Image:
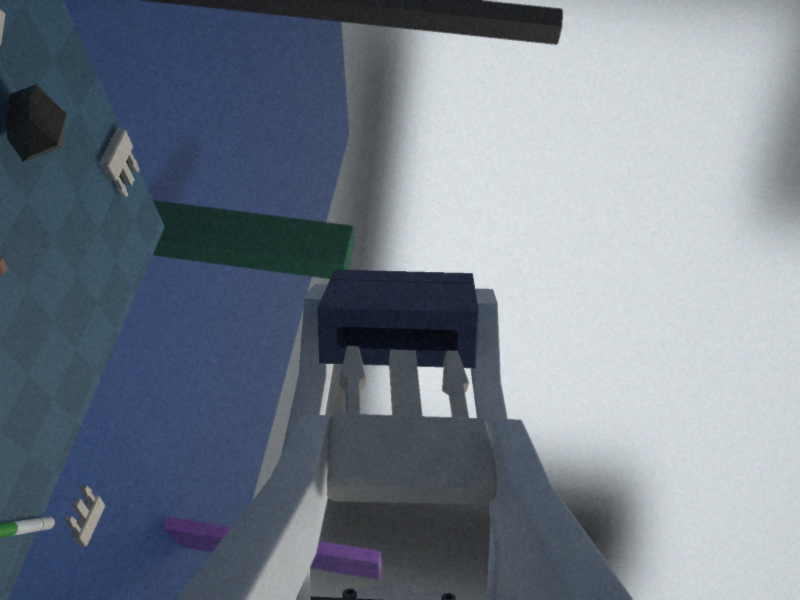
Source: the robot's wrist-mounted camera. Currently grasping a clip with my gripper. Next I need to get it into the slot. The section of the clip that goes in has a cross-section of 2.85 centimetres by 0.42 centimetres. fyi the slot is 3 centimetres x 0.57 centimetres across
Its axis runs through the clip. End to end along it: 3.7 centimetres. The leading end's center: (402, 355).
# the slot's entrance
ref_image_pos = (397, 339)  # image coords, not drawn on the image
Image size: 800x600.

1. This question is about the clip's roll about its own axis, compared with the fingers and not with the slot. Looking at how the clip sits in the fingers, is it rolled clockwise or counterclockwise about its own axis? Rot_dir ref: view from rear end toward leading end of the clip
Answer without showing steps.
Clockwise

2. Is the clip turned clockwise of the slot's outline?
Yes.

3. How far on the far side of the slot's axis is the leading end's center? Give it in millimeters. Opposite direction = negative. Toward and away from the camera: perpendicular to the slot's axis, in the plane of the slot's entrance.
-2

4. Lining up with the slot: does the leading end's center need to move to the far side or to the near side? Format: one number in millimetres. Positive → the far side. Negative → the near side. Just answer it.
2

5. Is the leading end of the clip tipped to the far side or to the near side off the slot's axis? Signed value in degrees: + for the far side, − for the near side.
-19

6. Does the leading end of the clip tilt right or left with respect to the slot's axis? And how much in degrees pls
8° left

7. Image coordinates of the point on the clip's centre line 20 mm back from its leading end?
(407, 423)

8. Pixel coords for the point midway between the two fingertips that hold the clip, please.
(410, 452)

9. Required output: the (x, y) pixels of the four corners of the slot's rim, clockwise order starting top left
(336, 326), (458, 330), (457, 351), (337, 347)

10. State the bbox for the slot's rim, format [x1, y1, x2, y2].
[336, 326, 458, 351]

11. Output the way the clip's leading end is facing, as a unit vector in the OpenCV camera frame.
[-0.06, -0.65, 0.76]

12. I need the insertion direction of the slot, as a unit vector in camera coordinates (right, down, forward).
[0.05, -0.35, 0.94]

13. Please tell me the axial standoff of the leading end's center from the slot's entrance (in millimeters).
13

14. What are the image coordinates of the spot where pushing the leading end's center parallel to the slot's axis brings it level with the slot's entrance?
(404, 333)

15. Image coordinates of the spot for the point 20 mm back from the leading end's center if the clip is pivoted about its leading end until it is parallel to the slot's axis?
(397, 397)
